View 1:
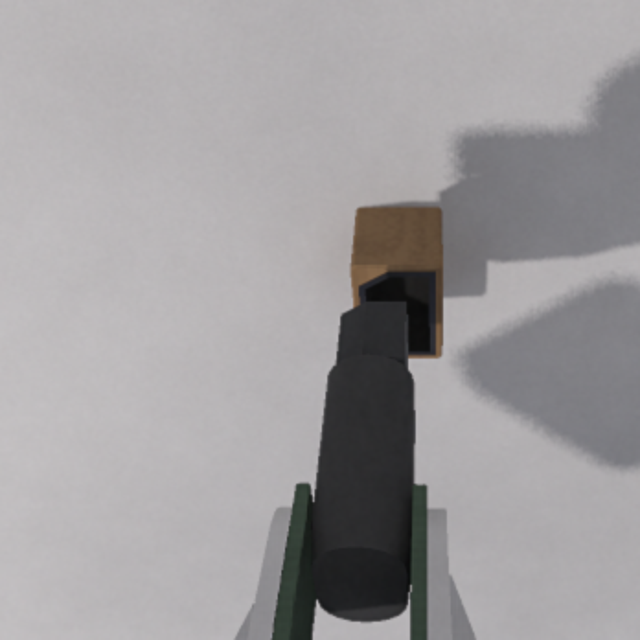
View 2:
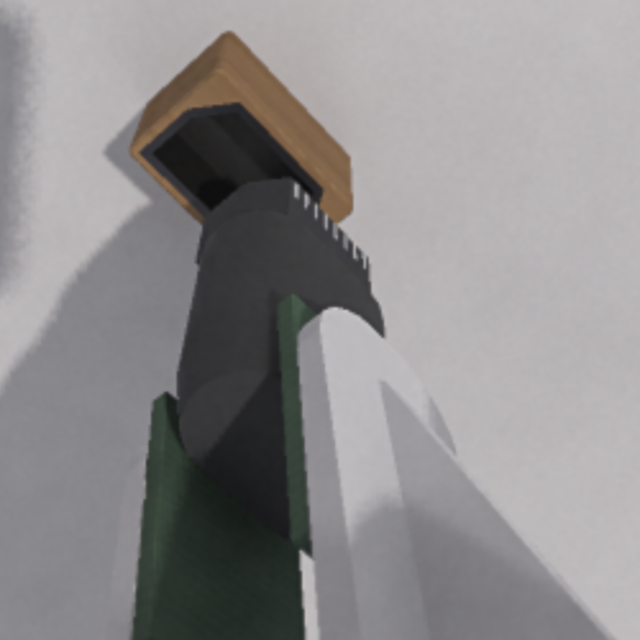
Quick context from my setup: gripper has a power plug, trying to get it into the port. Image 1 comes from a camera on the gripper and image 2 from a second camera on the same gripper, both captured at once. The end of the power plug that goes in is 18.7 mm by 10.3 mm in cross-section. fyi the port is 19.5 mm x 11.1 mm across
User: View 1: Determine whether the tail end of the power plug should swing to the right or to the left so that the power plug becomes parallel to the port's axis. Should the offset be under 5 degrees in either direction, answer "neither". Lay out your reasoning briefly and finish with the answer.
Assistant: Leading end at (375, 340)
30 mm back along its center line: (365, 513)
If it were straight, that would be at (365, 513)
The difference has a component of 0.0 px to the right
At about 7.48 px/mm, that's 0.0 / 7.48 = 0.0 mm
Its tail end leans asin(0.0 / 30) = 0° that way
Answer: neither

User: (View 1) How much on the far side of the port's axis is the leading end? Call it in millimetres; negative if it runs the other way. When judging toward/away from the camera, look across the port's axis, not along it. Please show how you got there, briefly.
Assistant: View 1: leading end at (375, 340), port at (398, 315)
View 2: leading end at (295, 245), port at (241, 181)
Let g be the gap along the axis, d the offset away from view 1's camera, and s the offset to the right in view 1
s ≈ -3.6 mm
In view 1 it looks 4.1 mm out along the axis: 0.74 g + 0.67 d + 0.01 s = 4.1
In view 2 it looks 6.1 mm out along the axis: 0.4 g - 0.62 d + 0.67 s = 6.1
Solving: g = 11.4 mm, d = -6.4 mm
Answer: -6.4

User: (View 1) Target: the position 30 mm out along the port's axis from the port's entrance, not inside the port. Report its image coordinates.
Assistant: (393, 465)

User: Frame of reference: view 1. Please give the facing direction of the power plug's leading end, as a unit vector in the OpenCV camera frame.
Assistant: [0.03, -0.63, 0.77]

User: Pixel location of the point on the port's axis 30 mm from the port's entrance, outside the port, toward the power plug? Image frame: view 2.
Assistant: (221, 304)

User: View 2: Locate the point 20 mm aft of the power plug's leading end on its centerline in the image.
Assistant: (290, 337)

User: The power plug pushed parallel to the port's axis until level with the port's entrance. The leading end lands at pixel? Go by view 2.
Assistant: (297, 202)

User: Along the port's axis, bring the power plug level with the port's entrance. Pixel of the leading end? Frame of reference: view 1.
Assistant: (378, 289)
